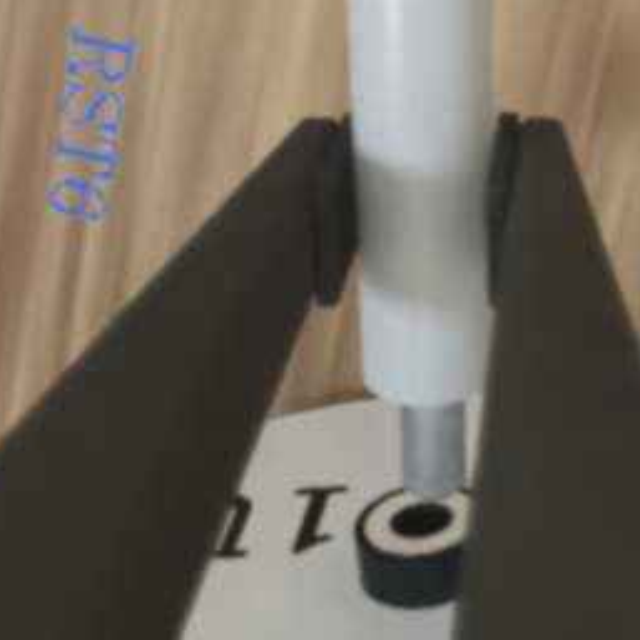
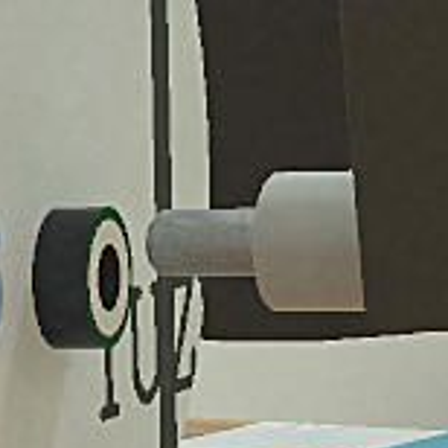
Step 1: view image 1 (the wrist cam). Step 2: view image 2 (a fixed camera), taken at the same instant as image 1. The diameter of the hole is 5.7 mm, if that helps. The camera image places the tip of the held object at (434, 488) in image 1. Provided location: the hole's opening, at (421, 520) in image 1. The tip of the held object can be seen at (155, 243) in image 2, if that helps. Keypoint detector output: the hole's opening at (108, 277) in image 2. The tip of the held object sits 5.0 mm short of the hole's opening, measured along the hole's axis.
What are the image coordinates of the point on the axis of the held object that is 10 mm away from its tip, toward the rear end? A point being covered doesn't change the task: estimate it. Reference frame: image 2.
(266, 242)
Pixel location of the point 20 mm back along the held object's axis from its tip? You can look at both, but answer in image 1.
(428, 272)
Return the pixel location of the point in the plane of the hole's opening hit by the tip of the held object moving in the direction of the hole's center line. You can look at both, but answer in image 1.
(440, 539)
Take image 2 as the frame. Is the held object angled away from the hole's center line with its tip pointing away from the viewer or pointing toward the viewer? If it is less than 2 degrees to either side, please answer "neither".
away
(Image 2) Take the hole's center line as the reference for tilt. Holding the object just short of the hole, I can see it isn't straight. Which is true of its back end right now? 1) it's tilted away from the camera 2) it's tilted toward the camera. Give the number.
2
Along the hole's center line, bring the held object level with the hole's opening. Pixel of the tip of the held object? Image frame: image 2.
(99, 244)
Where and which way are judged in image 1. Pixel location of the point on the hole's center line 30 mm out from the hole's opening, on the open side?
(385, 202)
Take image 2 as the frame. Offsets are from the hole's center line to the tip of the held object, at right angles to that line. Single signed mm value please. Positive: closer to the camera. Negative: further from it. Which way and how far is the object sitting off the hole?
2.3
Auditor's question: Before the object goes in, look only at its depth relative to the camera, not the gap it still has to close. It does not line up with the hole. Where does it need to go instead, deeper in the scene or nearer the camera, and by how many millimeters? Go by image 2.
Deeper in the scene, 2.3 mm
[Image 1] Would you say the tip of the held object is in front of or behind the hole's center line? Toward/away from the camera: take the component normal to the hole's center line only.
in front
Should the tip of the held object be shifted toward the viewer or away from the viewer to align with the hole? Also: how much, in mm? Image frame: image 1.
away, 3.3 mm
